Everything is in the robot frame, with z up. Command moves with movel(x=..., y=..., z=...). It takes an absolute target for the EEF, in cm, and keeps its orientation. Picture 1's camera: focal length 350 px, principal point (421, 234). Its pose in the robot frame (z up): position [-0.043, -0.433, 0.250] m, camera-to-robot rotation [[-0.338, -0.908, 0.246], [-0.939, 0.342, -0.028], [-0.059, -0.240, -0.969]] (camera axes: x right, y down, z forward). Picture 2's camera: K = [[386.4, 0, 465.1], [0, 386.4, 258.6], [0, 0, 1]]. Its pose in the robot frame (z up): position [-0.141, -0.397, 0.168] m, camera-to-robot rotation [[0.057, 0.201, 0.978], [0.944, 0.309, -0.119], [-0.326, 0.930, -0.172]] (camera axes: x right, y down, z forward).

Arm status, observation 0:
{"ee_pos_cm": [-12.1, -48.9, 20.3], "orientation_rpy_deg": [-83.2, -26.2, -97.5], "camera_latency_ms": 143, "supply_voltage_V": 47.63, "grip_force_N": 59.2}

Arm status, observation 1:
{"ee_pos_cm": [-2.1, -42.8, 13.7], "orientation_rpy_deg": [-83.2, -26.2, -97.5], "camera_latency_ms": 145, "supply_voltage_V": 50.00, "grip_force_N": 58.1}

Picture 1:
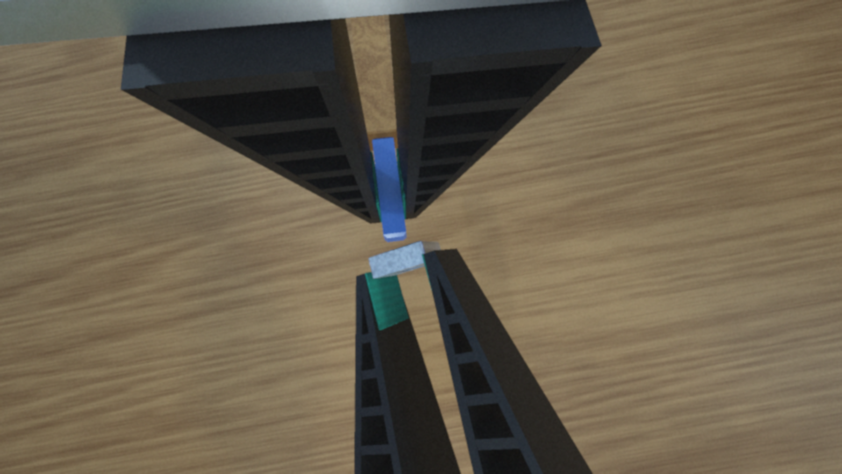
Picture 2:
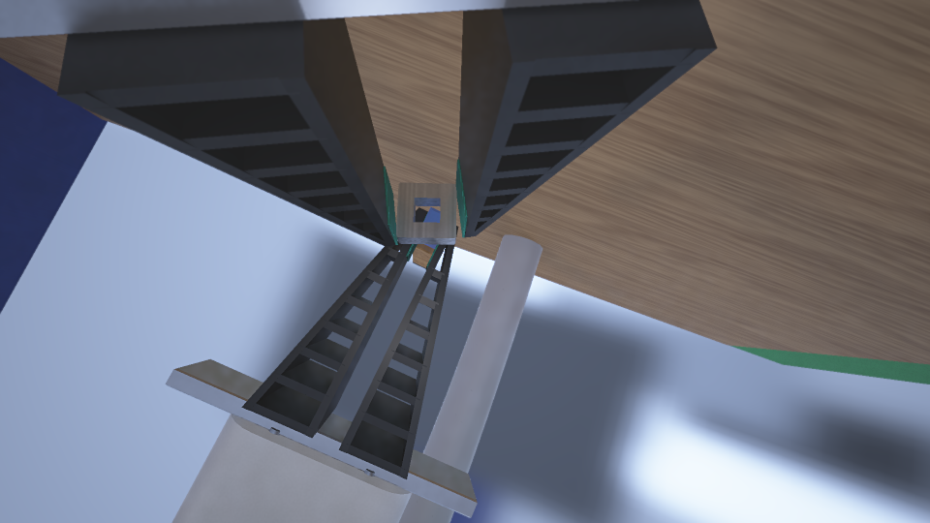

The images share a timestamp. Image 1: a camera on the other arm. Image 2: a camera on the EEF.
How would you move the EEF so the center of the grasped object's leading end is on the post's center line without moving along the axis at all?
movel(x=-2.0, y=-42.5, z=13.6)
